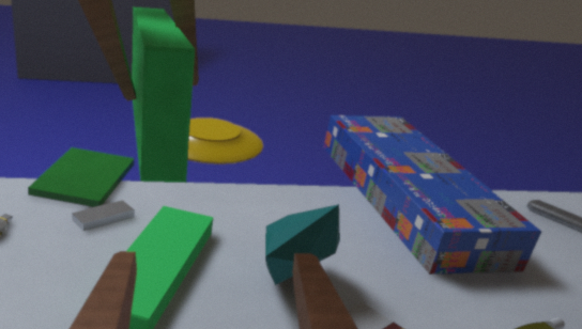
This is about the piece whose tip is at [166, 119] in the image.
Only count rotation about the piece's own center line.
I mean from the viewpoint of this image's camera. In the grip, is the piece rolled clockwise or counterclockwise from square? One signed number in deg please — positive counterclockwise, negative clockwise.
-17
